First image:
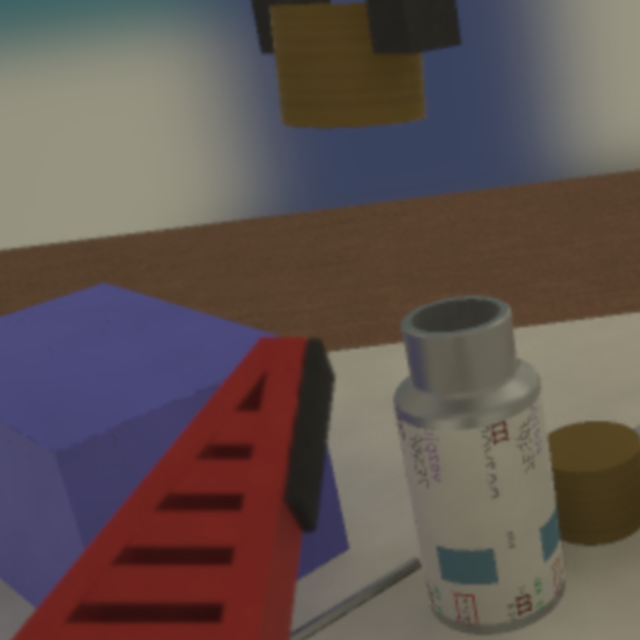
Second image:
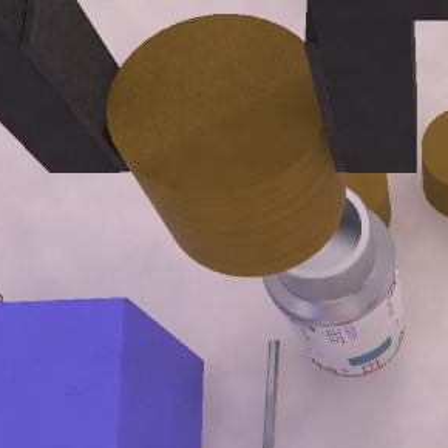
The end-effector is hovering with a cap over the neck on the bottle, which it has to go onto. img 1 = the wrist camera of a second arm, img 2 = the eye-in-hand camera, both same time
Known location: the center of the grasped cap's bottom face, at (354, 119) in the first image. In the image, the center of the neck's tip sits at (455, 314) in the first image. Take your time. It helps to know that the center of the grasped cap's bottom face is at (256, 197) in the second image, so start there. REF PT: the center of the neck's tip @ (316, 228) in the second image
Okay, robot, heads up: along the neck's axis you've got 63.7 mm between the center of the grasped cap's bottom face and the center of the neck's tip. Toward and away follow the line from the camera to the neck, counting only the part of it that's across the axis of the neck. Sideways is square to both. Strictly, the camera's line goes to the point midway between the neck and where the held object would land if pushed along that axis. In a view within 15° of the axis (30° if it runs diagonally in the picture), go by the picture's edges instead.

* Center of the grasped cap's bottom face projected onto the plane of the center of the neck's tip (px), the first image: (393, 338)
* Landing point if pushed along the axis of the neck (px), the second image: (306, 298)
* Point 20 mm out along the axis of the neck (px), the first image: (446, 252)
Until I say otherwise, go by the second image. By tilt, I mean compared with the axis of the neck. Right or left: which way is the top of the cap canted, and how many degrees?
Right, 3 degrees
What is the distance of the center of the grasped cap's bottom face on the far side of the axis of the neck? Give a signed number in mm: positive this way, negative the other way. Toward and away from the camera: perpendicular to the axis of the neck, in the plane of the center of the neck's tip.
-20
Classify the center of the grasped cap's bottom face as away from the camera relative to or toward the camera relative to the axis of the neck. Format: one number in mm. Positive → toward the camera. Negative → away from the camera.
20
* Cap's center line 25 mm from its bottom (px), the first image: (346, 23)
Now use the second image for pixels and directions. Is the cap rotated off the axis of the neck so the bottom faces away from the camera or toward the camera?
Toward
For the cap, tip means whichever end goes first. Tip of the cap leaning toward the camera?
Yes
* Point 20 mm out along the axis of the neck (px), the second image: (305, 197)
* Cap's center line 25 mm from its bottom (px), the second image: (225, 118)
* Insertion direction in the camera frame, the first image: [0.11, 0.93, 0.35]
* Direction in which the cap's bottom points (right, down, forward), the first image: [0.03, 0.96, 0.28]
